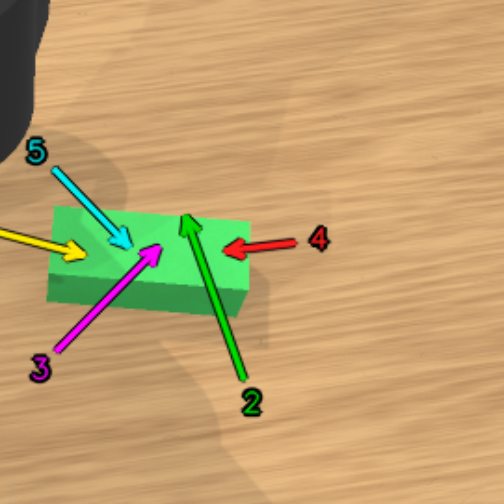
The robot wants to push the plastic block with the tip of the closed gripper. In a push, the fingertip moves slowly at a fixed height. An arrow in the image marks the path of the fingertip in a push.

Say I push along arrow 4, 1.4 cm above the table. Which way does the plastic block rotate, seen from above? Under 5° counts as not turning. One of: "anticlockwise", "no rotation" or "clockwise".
no rotation

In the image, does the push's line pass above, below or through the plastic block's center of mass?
Through it

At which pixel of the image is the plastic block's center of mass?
(146, 262)

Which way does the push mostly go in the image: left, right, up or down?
left

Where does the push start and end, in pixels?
From (293, 242) to (227, 250)
